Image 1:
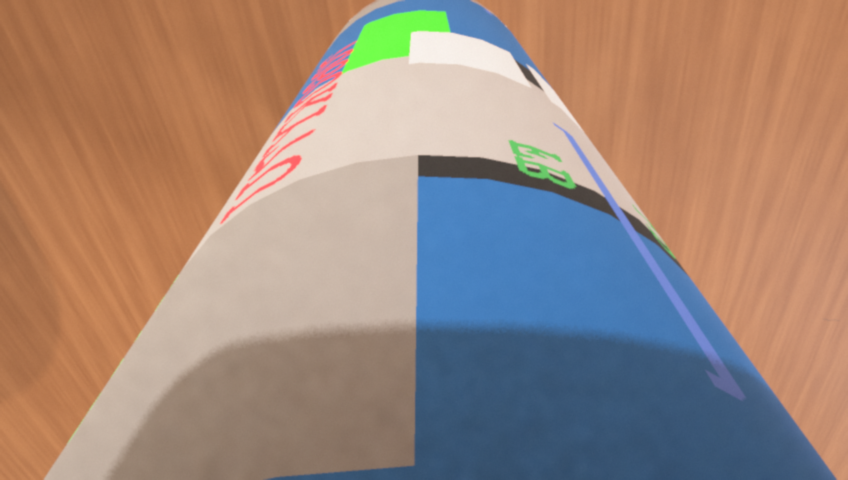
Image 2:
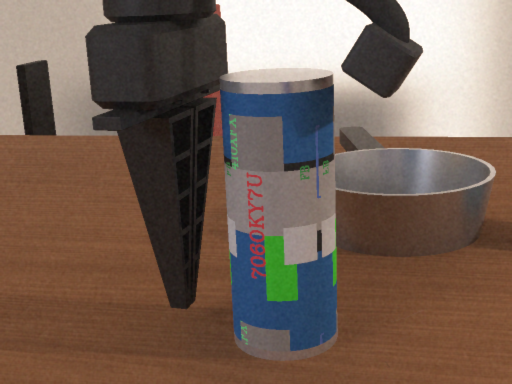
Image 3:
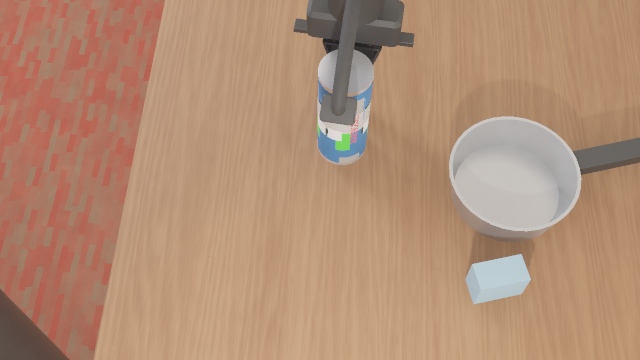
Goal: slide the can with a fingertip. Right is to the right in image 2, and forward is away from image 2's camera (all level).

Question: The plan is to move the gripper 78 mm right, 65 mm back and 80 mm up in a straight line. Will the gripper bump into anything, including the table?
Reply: Yes
